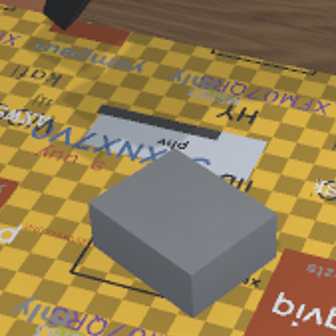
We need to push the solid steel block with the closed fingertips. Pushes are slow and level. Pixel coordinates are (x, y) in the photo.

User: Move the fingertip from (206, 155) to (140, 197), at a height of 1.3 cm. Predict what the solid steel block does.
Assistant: It slides, and turns counterclockwise by about 30° (seen from above).
